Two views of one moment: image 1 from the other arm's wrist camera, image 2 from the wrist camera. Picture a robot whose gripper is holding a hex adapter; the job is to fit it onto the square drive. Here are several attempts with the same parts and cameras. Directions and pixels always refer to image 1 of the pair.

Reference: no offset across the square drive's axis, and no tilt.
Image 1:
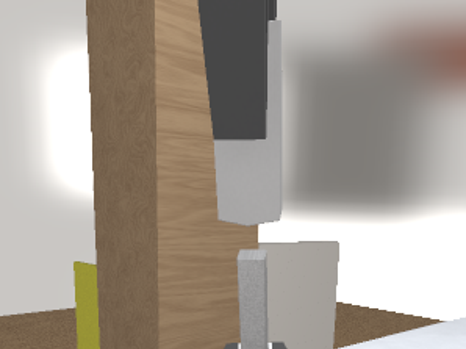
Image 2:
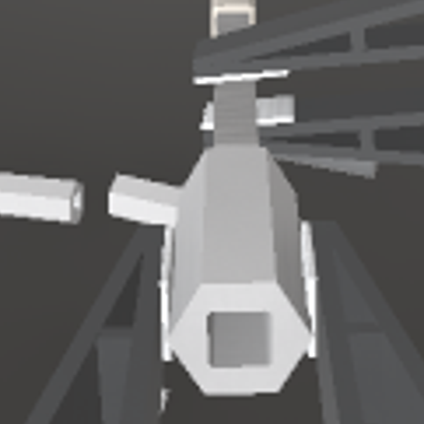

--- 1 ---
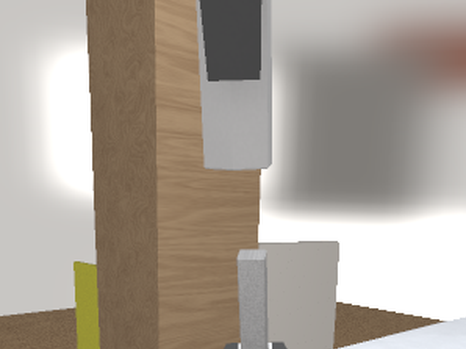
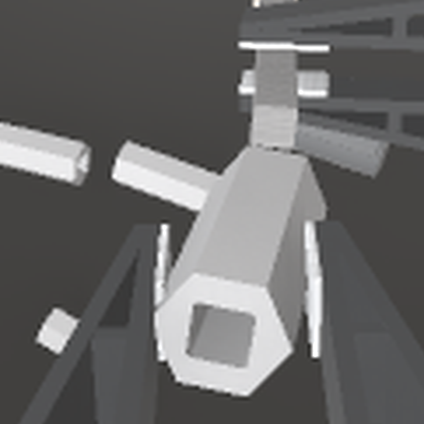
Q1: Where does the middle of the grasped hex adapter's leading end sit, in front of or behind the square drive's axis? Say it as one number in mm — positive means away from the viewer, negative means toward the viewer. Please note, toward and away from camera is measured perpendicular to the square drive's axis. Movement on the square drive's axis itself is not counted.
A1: 0.5
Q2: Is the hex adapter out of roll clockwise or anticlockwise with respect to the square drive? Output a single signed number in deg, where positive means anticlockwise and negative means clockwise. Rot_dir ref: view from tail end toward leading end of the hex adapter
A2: -2
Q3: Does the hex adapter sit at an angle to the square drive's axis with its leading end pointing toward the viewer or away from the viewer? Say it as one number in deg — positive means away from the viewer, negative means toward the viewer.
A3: -7
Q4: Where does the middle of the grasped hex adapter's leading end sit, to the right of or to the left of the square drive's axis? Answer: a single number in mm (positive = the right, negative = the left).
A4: -2.2

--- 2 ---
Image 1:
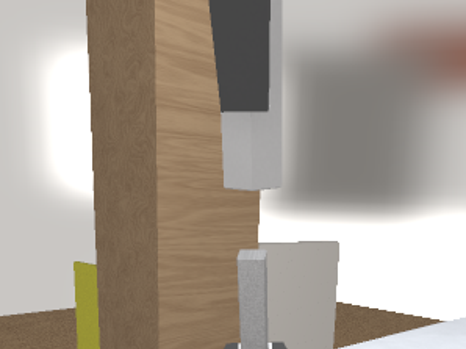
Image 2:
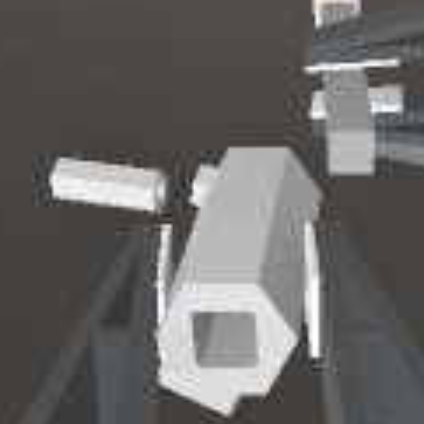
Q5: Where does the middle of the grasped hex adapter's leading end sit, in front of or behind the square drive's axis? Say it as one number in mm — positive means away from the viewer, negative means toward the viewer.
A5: 12.1
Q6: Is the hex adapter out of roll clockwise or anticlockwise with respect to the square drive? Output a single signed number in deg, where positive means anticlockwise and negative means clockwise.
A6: 3
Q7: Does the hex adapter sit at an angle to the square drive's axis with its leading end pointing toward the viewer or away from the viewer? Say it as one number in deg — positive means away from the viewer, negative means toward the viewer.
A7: -5
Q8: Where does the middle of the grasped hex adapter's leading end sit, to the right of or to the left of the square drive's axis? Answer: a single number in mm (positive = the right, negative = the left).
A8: 0.8

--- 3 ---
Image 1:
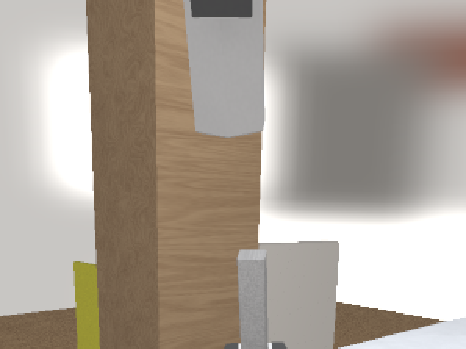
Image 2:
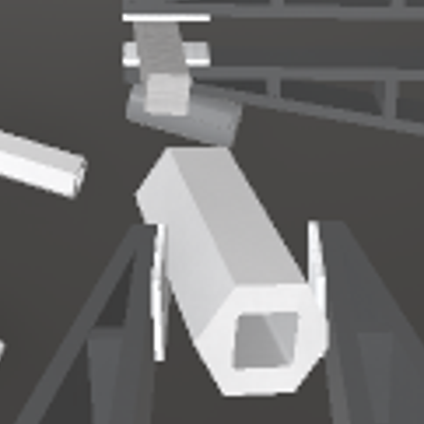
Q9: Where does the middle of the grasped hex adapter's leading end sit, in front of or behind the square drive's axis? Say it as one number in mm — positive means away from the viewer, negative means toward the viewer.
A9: -1.4
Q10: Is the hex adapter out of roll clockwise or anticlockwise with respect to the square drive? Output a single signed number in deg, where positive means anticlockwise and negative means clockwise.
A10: 2
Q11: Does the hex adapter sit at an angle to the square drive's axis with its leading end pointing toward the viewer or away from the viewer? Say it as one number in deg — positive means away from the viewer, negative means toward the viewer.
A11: 7
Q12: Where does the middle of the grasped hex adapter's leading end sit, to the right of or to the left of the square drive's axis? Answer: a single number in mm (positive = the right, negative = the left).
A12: -3.5

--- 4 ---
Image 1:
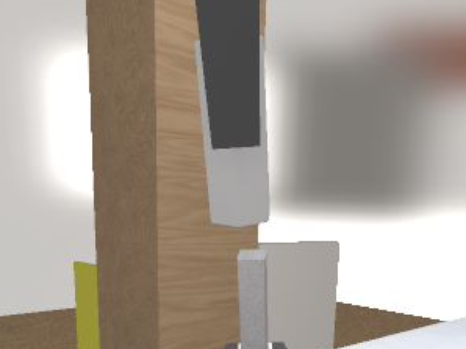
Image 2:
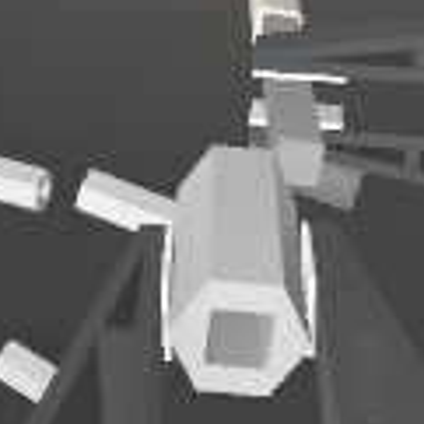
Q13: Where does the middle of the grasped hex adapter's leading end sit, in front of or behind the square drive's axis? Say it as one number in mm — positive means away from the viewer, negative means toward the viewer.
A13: 8.3
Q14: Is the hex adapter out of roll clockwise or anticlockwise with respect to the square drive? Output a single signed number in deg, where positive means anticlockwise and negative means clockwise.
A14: 2
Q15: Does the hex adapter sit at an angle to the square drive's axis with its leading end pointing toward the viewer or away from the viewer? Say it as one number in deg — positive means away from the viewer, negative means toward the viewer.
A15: 0
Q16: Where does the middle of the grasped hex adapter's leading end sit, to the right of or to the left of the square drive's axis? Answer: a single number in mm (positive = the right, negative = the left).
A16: -2.3

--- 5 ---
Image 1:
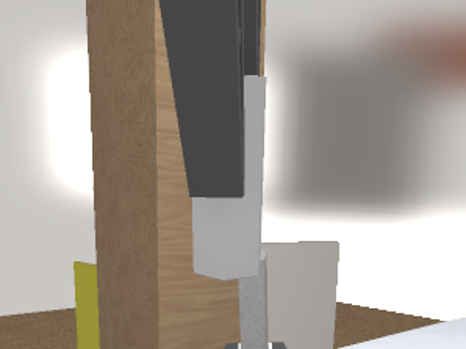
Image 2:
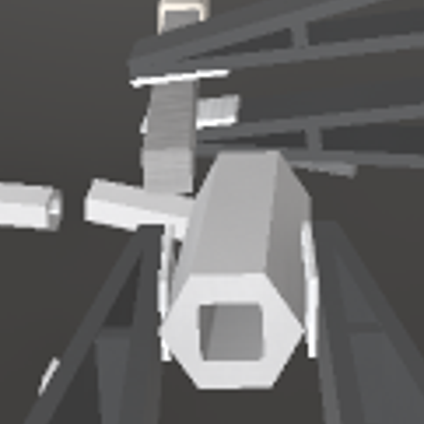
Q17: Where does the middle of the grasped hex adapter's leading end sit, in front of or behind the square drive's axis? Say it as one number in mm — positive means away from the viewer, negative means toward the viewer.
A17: -10.3
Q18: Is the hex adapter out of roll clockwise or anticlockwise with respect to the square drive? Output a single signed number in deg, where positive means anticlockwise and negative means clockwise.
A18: 1
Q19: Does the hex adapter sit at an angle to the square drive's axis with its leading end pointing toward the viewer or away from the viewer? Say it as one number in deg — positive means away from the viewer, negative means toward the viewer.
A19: -4
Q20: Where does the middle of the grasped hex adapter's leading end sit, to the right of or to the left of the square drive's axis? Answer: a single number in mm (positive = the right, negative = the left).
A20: -5.5
